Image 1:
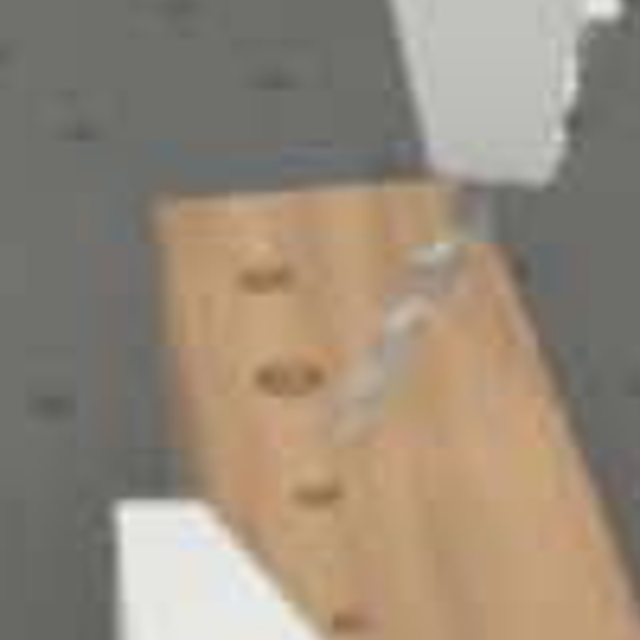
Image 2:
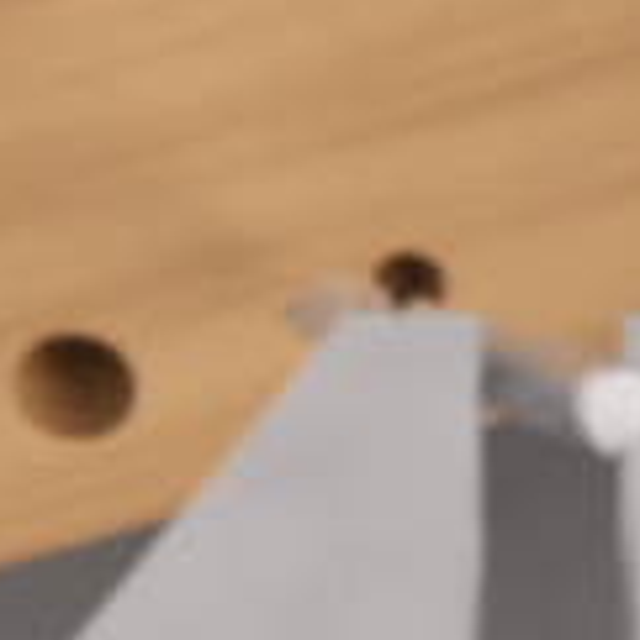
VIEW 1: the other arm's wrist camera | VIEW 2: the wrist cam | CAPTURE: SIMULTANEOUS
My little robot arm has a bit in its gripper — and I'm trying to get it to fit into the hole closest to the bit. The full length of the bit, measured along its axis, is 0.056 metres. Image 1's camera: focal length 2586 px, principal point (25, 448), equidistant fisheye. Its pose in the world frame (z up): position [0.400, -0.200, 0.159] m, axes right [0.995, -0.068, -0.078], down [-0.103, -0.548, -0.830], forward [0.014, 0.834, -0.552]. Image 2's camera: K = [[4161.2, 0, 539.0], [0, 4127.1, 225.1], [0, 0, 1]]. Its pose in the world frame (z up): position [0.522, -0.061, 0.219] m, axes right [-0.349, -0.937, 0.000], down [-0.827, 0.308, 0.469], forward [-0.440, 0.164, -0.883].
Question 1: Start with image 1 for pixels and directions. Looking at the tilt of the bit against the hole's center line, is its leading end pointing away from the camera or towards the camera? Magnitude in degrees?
Away, 21°

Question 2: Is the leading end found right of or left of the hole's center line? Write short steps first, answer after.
Leading end at (339, 425), hole at (315, 492)
Gap along the axis ≈ 4.0 mm
Pushed straight in, it lands at (340, 463)
Its miss has a component of 24.8 px right
Scale that way ≈ 11.46 px/mm
Offset = 24.8 / 11.46 = 2.2 mm
=> Right

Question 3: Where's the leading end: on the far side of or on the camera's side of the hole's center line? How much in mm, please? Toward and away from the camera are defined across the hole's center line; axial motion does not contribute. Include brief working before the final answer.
Image 1: leading end at (339, 425), hole at (315, 492)
Image 2: leading end at (312, 304), hole at (407, 288)
Let g be the gap along the axis, d the offset away from image 1's camera, and s the offset to the right in image 1
s ≈ 2.2 mm
In image 1 it looks 5.8 mm out along the axis: 0.82 g + 0.57 d = 5.8
In image 2 it looks -4.8 mm across the axis (right is positive): -0.96 d - 0.26 s = -4.8
Solving: g = 4.0 mm, d = 4.4 mm
=> Far side, 4.4 mm

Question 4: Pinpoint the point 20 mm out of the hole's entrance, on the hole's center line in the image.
(311, 292)

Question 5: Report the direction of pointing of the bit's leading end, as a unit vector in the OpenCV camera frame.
[-0.24, 0.54, 0.80]

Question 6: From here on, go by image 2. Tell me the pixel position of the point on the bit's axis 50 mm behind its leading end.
(584, 396)

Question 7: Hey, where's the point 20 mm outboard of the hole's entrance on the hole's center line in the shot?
(395, 489)

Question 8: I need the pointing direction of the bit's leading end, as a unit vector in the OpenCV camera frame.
[-0.27, -0.05, 0.96]

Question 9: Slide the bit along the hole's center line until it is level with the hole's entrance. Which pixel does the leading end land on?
(315, 266)

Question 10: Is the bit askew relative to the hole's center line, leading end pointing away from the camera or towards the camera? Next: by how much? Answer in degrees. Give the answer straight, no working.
Away, 26°

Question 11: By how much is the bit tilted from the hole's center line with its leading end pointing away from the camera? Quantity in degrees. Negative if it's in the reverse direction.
26
